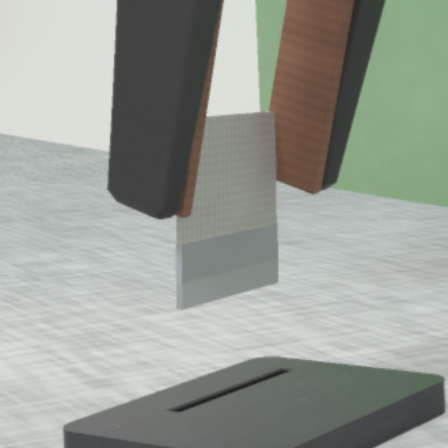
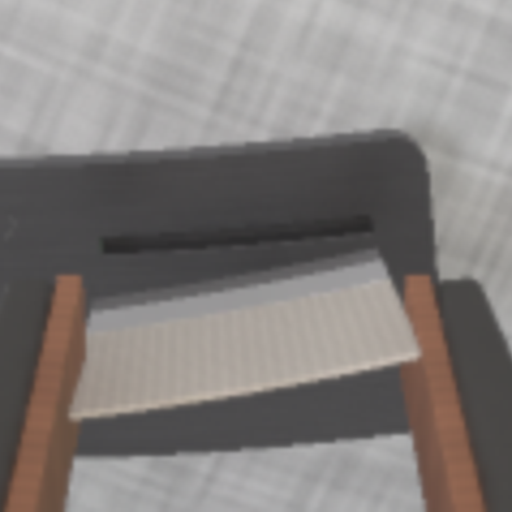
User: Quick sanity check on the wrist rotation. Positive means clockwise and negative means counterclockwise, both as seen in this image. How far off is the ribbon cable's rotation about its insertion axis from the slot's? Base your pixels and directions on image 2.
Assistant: -6°
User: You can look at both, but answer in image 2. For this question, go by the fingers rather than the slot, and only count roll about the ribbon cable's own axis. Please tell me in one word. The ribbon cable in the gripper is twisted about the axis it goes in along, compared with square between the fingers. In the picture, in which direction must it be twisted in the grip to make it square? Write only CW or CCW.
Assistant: CW
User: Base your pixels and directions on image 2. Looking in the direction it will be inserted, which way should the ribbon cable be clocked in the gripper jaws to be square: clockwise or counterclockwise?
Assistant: Clockwise
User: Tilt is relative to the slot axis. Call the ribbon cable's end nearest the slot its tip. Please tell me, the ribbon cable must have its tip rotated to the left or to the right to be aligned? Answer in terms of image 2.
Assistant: To the right.
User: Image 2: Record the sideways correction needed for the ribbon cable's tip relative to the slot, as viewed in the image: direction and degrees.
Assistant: Right, 2°
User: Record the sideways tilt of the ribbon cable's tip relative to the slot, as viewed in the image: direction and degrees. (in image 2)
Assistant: Left, 2°
